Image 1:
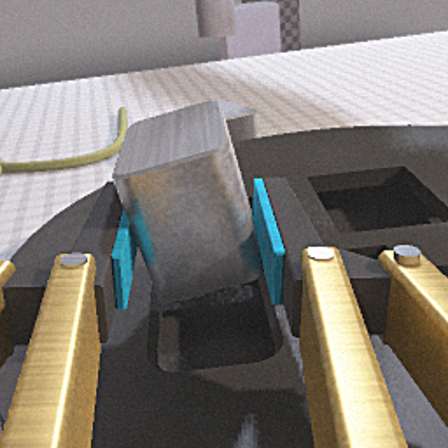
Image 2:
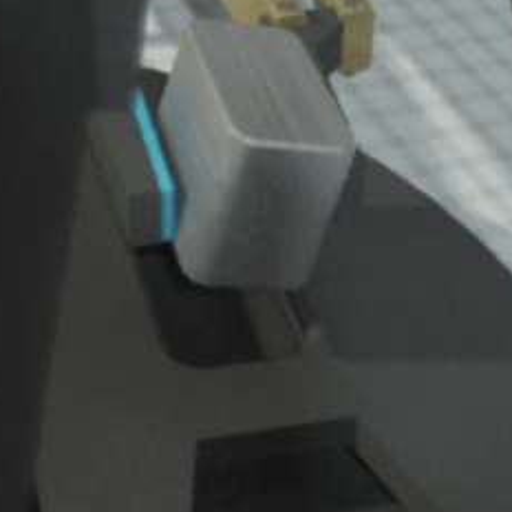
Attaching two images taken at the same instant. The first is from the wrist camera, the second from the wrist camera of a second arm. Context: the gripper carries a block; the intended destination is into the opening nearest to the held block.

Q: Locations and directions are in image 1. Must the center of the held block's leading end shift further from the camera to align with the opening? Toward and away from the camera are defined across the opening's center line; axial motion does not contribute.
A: No
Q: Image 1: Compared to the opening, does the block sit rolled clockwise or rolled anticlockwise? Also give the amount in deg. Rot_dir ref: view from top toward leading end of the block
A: Clockwise, 1 deg
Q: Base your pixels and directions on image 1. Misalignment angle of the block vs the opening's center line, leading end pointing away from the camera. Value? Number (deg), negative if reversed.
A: 0
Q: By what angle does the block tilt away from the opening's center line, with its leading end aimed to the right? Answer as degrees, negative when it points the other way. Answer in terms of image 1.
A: 10
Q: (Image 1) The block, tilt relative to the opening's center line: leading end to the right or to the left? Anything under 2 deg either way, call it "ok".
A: Right
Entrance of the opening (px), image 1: (211, 308)
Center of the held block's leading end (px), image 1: (209, 251)
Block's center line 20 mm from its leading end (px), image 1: (185, 177)
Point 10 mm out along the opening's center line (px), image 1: (207, 273)
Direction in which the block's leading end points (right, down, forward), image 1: [0.27, 0.87, 0.42]
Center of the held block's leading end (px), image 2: (222, 216)
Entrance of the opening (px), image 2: (216, 273)
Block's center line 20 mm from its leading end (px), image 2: (251, 129)
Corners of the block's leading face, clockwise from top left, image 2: (143, 149), (250, 158), (308, 290), (189, 284)
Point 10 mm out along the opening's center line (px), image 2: (222, 232)
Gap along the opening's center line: 15.2 mm
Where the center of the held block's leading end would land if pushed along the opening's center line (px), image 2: (213, 279)
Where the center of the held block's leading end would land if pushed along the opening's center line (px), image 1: (215, 304)
